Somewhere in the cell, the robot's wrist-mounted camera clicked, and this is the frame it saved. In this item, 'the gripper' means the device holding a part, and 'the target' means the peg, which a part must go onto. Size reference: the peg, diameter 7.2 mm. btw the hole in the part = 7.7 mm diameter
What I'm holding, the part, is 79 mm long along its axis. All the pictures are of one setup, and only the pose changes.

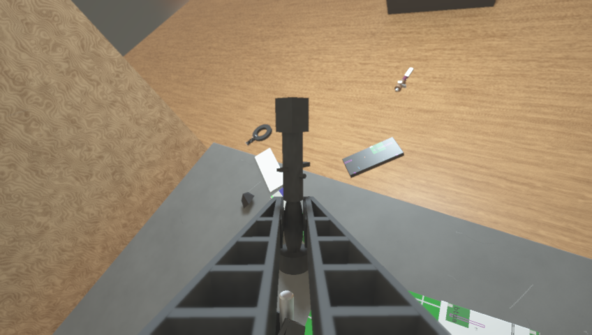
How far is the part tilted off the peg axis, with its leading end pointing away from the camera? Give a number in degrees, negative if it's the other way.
0
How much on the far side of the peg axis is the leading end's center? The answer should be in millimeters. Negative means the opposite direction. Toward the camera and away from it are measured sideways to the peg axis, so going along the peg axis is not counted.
0.3
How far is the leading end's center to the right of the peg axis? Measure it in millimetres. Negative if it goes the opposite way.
3.9

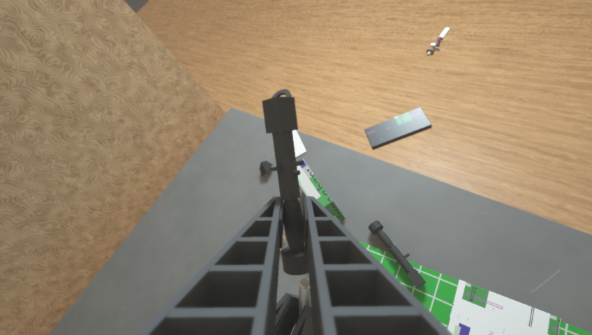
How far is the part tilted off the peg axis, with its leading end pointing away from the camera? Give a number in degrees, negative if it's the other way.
-13
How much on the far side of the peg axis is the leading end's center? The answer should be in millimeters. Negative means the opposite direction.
-0.6
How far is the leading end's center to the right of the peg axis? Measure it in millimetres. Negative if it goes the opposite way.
-3.3

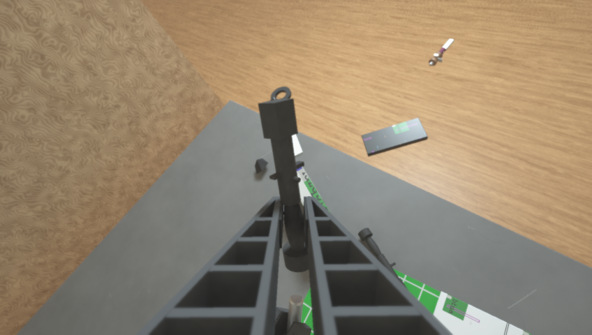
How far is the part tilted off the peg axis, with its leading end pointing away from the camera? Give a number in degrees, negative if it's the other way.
0
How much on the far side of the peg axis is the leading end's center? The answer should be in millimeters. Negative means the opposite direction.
4.9
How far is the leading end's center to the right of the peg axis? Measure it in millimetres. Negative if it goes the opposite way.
0.1

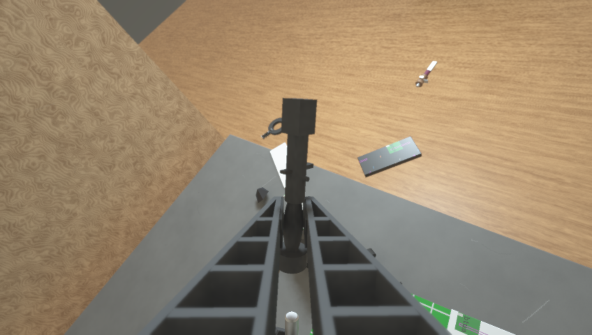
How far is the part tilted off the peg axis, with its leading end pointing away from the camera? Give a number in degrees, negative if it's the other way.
1
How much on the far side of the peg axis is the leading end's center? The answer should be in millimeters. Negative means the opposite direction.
2.5
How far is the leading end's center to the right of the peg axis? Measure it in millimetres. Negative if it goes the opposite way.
-0.1

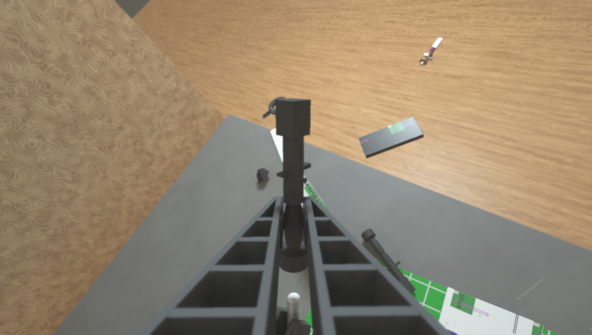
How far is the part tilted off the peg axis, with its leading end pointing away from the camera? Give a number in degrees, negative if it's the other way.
0
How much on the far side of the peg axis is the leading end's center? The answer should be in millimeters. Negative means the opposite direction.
0.0
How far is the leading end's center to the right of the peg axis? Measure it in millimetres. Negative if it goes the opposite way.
0.0

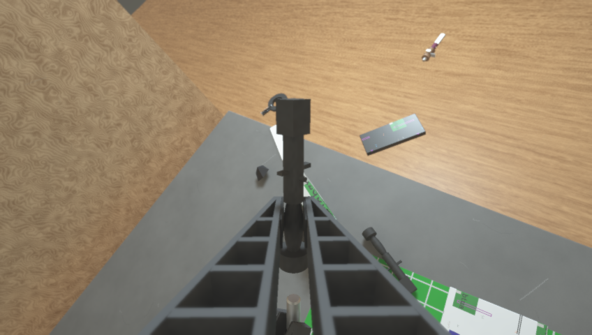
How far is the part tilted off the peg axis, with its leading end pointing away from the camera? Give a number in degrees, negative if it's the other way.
-2
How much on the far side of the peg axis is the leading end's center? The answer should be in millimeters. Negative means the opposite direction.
3.9
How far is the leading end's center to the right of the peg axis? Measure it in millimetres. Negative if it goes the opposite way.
0.1

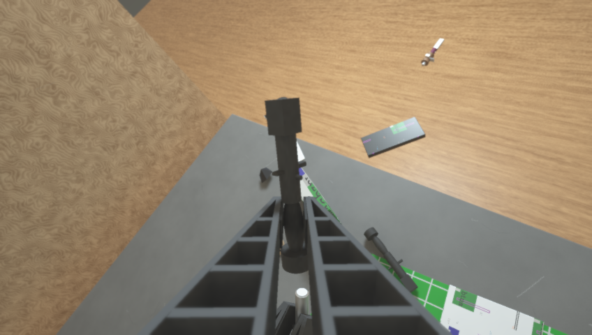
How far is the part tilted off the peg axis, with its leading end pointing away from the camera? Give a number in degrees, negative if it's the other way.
-3
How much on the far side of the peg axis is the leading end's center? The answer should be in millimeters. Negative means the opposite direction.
-5.9
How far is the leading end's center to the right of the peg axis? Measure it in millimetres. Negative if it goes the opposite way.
-2.3

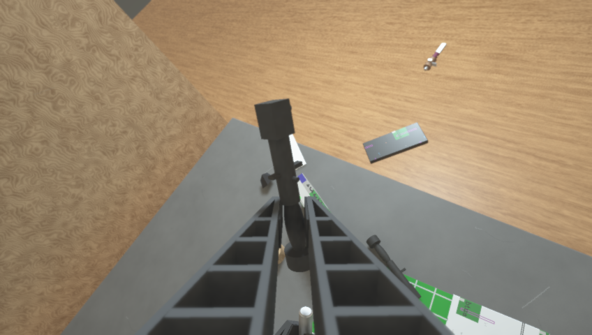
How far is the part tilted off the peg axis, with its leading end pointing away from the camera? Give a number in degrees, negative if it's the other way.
1
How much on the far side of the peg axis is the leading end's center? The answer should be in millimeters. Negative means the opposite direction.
1.9
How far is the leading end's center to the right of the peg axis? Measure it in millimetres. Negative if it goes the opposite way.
-2.1
